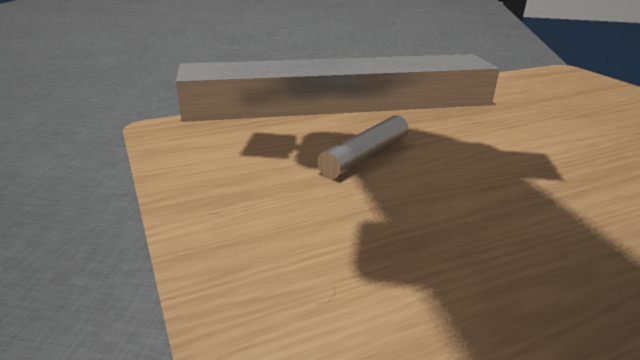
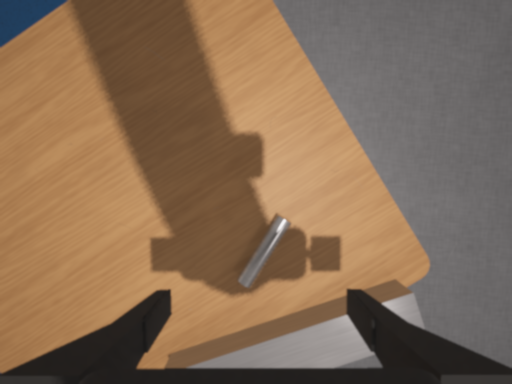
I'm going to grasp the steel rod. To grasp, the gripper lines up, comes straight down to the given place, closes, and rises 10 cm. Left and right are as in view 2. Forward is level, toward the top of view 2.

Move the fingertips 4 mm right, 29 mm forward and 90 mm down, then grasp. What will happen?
It's held firmly, and lifts cleanly.

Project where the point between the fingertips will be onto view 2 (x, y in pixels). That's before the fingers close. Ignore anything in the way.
(262, 225)

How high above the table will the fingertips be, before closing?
2 mm

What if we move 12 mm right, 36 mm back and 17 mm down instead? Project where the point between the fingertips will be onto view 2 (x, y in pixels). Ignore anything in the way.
(276, 339)

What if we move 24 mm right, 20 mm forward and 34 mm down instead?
(290, 252)

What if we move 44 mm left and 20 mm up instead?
(178, 319)

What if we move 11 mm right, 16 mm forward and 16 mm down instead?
(274, 266)

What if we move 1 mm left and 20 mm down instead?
(256, 287)

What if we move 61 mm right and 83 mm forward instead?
(360, 168)

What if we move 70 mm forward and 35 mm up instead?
(259, 192)

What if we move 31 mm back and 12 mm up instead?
(258, 362)
